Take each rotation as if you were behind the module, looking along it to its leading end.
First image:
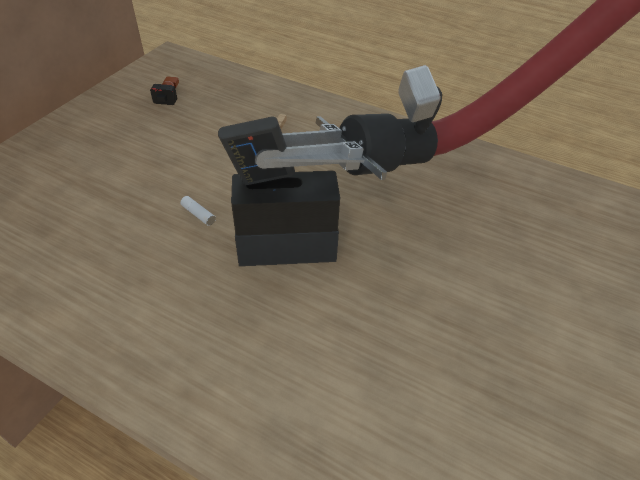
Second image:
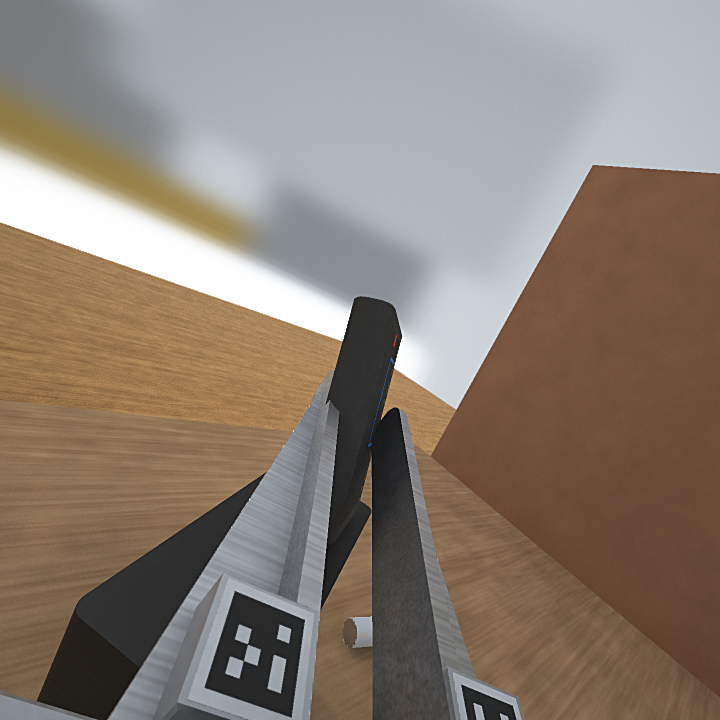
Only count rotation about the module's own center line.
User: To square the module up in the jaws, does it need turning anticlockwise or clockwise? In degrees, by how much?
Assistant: 26 degrees anticlockwise

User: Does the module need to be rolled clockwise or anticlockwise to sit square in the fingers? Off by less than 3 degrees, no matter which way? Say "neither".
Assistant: anticlockwise
